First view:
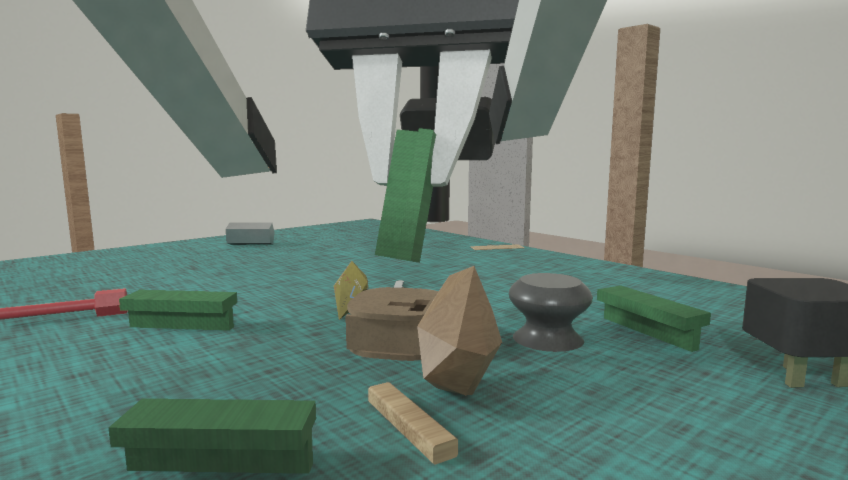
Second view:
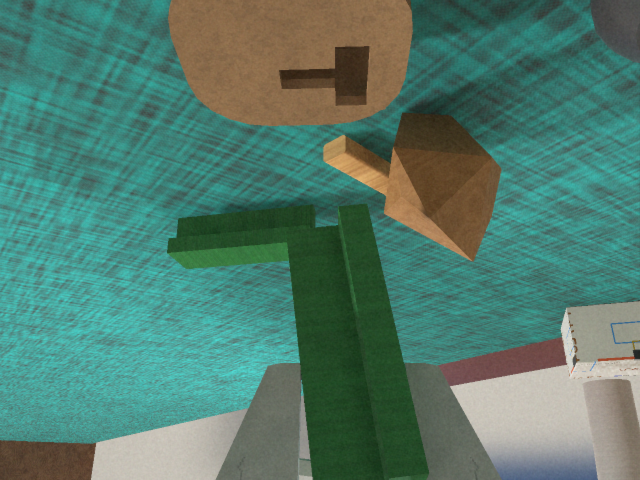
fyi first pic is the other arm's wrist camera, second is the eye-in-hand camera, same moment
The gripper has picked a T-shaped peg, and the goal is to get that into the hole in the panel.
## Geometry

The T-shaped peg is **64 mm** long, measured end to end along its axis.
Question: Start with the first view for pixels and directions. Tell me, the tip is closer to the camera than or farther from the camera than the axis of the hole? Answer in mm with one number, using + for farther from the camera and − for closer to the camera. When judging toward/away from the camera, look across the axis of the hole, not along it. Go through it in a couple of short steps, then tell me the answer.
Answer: The first view: tip at x=395, y=258, hole at x=407, y=304
The second view: tip at x=326, y=233, hole at x=324, y=78
Let g be the gap along the axis, d the offset away from the first view's camera, and s the offset to the right in the first view
s ≈ -6.0 mm
In the first view it looks 22.7 mm out along the axis: 0.96 g + 0.3 d = 22.7
In the second view it looks 38.4 mm out along the axis: 0.77 g - 0.61 d - 0.17 s = 38.4
Solving: g = 30.7 mm, d = -22.5 mm
Final answer: -22.5
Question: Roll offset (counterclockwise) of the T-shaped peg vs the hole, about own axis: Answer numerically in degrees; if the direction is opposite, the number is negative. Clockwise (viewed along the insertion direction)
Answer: -2
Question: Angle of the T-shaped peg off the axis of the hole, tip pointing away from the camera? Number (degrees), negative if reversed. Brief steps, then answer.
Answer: If it were straight, the T-shaped peg would be seen about 78° from end-on
It's seen about 90° from end-on
Its rear end leans 90 - 78 = 12° farther from the camera, so its tip points closer to the camera
Final answer: -12
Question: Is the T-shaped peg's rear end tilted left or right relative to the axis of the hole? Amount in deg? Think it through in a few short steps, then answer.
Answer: Tip at x=395, y=258
50 mm back along its center line: x=412, y=160
If it were straight, that would be at x=394, y=157
The difference has a component of 18.2 px right
At about 2.04 px/mm, that's 18.2 / 2.04 = 8.9 mm
Its rear end leans asin(8.9 / 50) = 10° that way, so its tip points left
Final answer: Right, 10°
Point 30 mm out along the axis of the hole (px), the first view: x=407, y=251
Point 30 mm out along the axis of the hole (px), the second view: x=325, y=187
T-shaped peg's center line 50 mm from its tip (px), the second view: x=357, y=423
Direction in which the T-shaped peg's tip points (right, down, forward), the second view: [-0.12, -0.78, 0.61]
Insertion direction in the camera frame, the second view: [0.00, -0.92, 0.40]
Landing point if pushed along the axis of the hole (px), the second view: x=325, y=133
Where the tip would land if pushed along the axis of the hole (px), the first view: x=396, y=317
